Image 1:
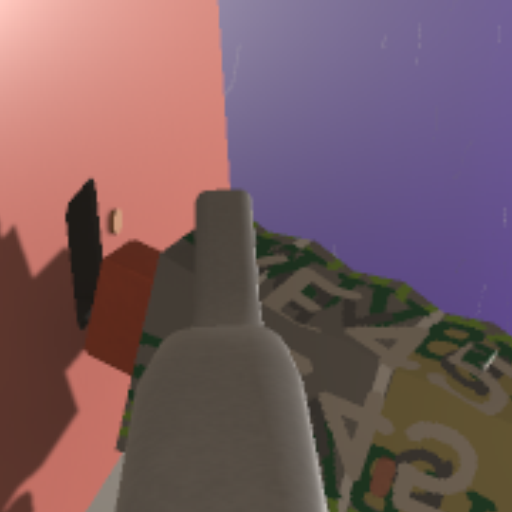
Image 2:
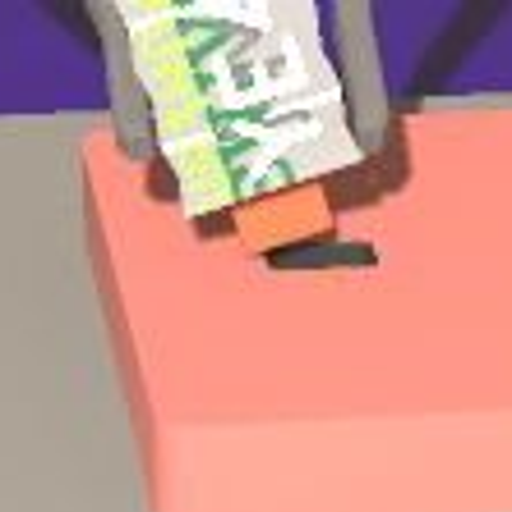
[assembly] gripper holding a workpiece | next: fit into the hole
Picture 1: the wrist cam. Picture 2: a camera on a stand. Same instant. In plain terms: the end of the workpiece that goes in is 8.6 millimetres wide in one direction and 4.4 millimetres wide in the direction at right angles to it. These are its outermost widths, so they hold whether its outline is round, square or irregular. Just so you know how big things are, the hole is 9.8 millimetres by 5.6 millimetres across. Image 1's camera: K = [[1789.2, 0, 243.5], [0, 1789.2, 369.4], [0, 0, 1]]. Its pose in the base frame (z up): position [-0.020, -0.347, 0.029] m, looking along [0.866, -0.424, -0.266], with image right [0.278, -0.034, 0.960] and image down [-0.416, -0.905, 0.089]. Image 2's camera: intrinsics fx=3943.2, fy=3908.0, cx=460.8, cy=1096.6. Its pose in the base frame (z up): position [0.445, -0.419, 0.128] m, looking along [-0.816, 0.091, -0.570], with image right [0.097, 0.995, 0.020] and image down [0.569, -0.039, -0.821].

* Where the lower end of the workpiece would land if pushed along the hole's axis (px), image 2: (288, 253)
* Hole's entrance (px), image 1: (86, 254)
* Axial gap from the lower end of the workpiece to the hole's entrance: 1.7 mm
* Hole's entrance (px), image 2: (320, 255)
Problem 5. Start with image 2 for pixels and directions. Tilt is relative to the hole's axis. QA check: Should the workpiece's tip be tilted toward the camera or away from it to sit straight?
The tip should be tilted 10° away from the camera.
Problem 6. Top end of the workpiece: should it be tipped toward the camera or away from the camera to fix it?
toward
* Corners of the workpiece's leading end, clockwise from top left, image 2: (245, 246), (328, 219), (332, 227), (248, 255)
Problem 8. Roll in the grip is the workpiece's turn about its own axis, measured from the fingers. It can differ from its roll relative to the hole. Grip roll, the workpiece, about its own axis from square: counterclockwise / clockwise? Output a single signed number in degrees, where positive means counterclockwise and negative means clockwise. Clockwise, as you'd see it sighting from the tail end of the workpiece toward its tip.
-2
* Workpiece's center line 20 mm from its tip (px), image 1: (341, 409)
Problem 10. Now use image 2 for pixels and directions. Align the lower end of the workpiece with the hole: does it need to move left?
No
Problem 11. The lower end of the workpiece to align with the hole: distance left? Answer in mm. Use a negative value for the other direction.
-2.9
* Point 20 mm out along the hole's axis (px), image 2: (320, 49)
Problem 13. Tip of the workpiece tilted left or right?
Right
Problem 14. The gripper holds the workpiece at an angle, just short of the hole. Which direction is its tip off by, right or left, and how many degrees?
Right, 18 degrees
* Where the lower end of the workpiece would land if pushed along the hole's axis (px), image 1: (86, 293)
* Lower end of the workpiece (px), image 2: (288, 236)
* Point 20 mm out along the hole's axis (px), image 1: (347, 274)
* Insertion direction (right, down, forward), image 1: [-0.96, -0.09, 0.27]
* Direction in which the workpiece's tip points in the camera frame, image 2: [0.29, 0.86, 0.42]
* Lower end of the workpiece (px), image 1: (107, 295)
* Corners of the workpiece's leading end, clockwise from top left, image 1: (102, 259), (131, 239), (111, 329), (83, 350)
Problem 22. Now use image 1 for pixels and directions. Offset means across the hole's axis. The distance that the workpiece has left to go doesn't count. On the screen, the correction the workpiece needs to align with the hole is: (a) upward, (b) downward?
(a) upward
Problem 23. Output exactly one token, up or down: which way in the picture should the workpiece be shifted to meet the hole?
up
